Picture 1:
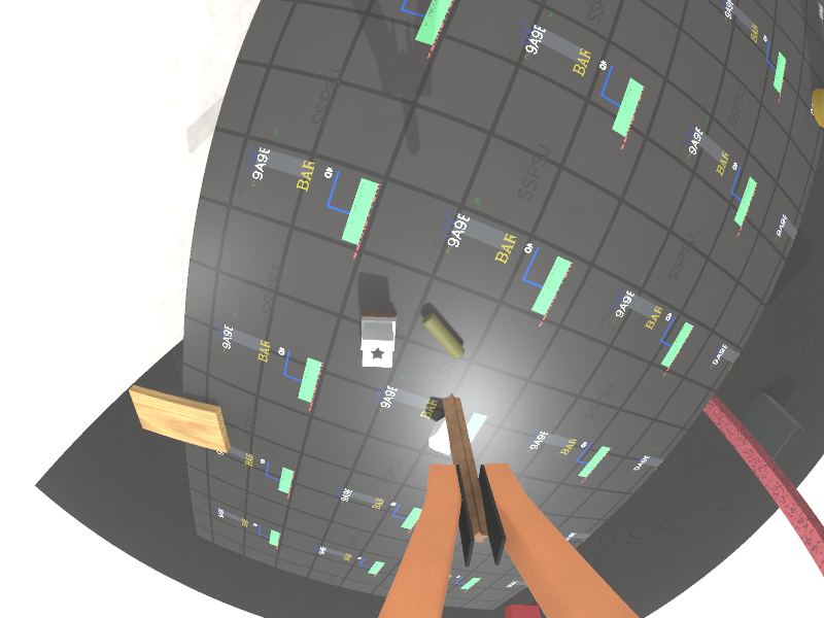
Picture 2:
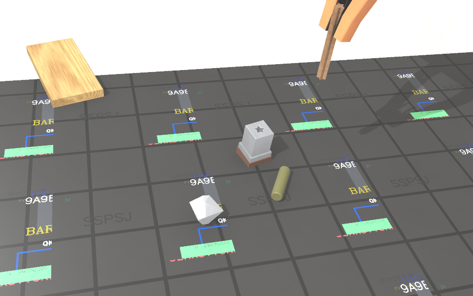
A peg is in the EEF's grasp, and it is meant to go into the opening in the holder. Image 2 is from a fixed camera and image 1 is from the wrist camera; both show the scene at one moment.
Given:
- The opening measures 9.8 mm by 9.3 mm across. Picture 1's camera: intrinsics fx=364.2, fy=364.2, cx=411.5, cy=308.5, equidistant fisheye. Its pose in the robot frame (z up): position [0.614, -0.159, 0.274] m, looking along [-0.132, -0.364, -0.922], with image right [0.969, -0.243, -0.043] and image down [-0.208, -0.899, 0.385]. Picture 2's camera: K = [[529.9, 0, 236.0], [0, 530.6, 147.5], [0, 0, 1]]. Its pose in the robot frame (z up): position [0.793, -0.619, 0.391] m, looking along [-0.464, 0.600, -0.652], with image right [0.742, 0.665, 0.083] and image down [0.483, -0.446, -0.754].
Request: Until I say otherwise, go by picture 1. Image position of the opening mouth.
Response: (377, 353)
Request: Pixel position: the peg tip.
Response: (450, 400)
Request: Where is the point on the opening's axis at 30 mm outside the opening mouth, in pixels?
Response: (377, 378)
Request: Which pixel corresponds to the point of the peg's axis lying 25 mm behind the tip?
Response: (458, 438)
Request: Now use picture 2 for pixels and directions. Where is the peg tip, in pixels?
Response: (321, 77)
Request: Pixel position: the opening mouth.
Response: (259, 129)
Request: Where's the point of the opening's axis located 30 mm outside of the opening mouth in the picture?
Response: (264, 107)
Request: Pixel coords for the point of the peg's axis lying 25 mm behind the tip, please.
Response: (327, 54)
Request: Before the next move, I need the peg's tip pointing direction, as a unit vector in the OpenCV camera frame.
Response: [-0.09, 0.69, 0.72]
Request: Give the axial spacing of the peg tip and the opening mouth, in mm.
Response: 86.6
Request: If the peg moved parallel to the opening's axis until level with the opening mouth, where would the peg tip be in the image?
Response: (299, 144)
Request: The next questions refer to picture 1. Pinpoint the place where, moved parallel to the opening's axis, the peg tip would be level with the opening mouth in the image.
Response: (429, 320)
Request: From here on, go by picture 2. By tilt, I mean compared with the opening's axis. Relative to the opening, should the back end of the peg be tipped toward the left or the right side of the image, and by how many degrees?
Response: Toward the right side, 3 degrees
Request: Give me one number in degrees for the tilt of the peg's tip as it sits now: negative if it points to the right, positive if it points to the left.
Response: -3°
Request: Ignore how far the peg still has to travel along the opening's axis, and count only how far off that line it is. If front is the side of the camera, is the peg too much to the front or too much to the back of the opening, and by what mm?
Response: Too much to the front, 6.0 mm.
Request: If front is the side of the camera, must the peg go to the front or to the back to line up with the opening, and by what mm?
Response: To the back, 6.0 mm.
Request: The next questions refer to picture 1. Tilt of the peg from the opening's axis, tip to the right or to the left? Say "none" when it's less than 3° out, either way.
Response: none
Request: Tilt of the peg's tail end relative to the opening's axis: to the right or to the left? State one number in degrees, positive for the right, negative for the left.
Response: -2
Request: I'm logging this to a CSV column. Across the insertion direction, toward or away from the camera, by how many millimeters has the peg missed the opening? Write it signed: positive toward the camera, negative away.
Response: 21.0
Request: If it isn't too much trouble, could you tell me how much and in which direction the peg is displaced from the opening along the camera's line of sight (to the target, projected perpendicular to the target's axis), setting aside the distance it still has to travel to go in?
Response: 21.0 mm toward the camera
